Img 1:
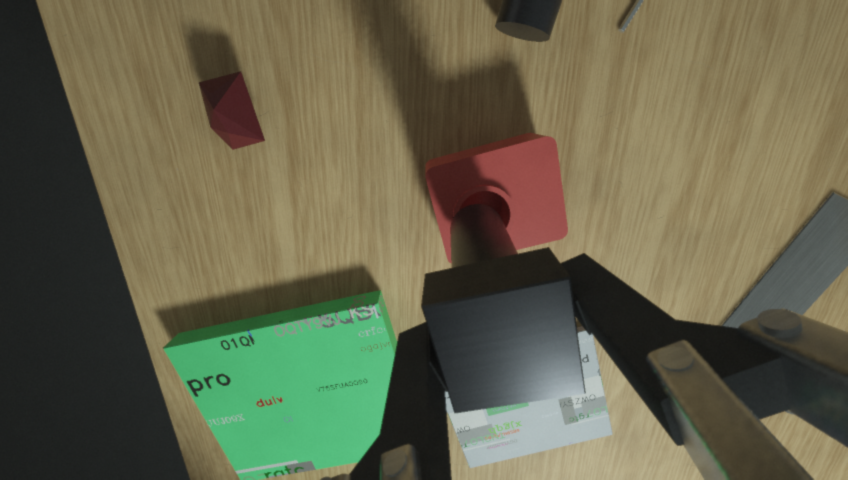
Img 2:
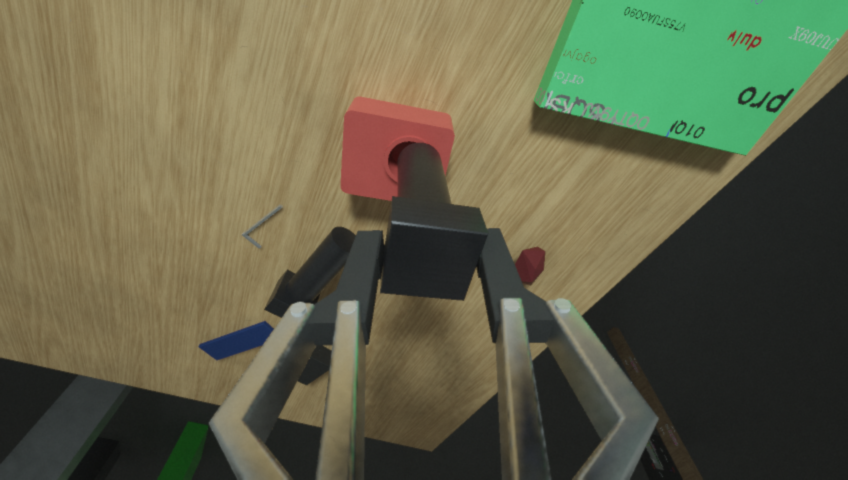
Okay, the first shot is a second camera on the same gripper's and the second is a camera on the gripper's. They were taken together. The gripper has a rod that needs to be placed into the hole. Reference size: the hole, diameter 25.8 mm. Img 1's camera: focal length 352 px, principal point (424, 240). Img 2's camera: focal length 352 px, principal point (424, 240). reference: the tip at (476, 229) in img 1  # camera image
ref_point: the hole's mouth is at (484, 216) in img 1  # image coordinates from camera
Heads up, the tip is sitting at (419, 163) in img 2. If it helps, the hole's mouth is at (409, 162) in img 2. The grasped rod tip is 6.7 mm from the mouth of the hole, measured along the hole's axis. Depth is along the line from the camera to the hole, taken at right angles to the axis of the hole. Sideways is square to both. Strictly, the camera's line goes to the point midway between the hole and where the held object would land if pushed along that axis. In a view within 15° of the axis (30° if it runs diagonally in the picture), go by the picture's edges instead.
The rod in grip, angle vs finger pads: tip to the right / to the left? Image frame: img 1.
right
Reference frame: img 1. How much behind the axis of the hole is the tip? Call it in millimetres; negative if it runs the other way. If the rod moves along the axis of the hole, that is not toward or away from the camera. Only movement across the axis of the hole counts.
1.8
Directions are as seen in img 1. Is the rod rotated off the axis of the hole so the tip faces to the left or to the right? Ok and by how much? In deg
3° right
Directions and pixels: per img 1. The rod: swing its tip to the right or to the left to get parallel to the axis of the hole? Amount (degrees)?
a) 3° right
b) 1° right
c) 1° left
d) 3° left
d
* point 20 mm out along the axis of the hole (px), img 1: (491, 229)
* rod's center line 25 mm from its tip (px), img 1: (481, 249)
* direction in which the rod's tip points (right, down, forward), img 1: [0.06, -0.36, 0.93]
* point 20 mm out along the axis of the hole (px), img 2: (408, 177)
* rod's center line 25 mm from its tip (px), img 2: (421, 184)
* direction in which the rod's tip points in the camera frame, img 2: [-0.06, -0.60, 0.80]
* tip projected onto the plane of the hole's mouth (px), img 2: (419, 159)
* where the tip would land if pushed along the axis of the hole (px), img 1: (474, 225)
